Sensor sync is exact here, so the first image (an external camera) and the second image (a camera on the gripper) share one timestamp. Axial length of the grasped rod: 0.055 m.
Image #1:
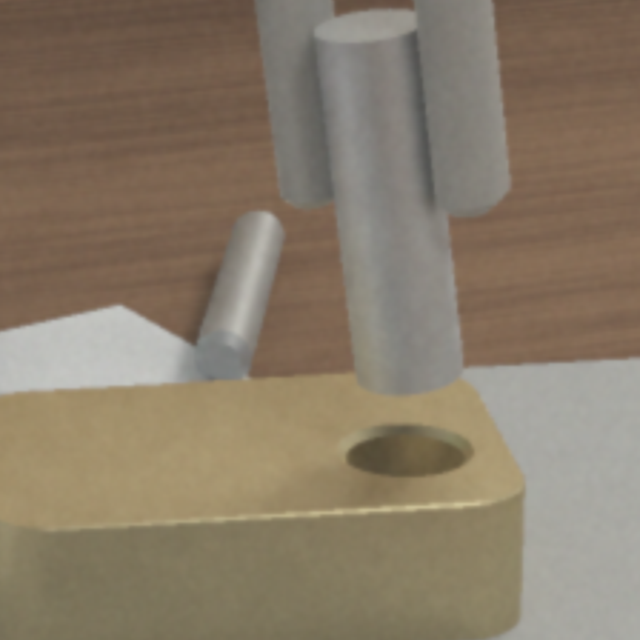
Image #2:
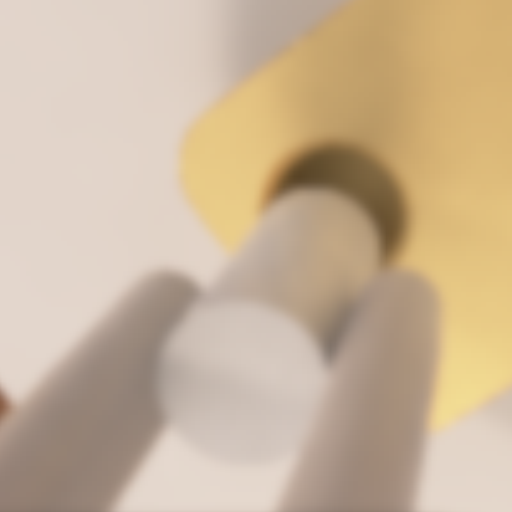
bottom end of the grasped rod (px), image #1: (410, 373)
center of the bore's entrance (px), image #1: (405, 449)
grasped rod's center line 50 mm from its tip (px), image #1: (373, 60)
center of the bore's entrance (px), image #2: (335, 215)
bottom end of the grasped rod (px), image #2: (316, 252)
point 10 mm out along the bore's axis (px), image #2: (319, 237)
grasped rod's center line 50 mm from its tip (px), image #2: (251, 369)
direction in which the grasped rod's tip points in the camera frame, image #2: [0.04, -0.32, 0.95]
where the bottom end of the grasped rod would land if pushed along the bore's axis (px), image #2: (336, 225)
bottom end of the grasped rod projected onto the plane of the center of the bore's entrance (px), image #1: (409, 446)

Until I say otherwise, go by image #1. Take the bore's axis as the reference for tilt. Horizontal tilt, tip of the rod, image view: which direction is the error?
Right

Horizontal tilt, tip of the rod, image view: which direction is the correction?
Left

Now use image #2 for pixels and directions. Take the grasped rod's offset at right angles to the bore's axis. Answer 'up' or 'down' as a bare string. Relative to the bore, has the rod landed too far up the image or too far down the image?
down

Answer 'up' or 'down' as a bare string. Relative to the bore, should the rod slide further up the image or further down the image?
up
